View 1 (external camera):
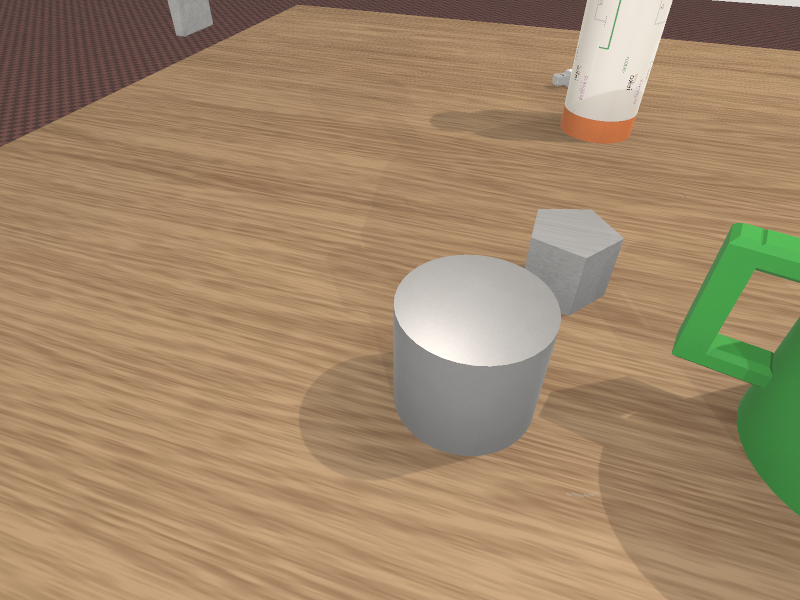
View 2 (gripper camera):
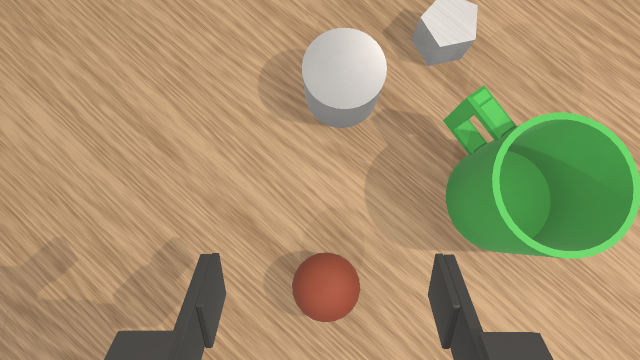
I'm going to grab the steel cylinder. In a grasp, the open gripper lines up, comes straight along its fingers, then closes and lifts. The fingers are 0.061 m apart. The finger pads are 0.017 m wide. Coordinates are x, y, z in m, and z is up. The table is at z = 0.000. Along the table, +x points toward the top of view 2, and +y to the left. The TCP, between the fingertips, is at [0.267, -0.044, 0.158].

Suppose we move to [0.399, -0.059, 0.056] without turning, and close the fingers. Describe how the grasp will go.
The fingers miss it, and close on air.

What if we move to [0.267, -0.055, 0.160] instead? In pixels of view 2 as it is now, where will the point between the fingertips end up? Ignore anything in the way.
[363, 274]

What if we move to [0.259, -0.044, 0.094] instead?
[325, 280]
